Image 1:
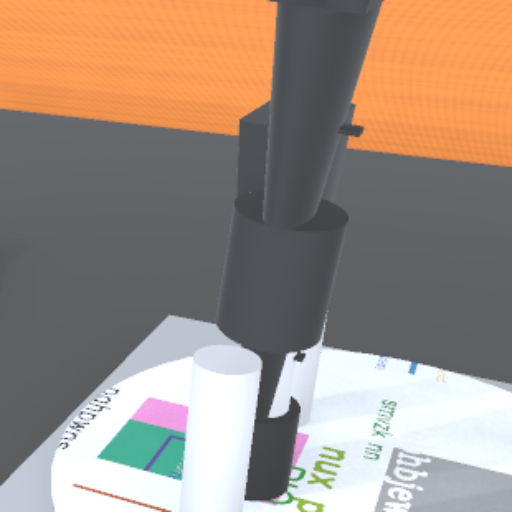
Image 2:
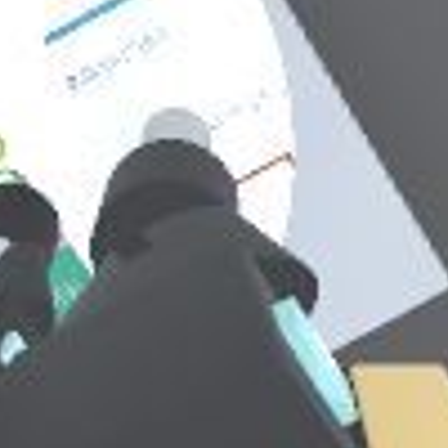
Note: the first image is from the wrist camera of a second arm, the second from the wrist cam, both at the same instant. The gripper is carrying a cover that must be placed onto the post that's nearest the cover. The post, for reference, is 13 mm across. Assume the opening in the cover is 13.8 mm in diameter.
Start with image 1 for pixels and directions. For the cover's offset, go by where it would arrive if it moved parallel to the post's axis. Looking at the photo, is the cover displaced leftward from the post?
No
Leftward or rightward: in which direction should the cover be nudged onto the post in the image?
Leftward
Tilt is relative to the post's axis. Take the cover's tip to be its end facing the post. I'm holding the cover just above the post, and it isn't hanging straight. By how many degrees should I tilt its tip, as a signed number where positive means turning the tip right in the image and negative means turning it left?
3°
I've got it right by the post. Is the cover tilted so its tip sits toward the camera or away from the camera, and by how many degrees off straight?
Tip away from the camera, 3°
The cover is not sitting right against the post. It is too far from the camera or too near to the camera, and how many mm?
Too near to the camera, by 7.7 mm.
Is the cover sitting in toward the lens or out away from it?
in
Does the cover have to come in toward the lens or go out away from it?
out
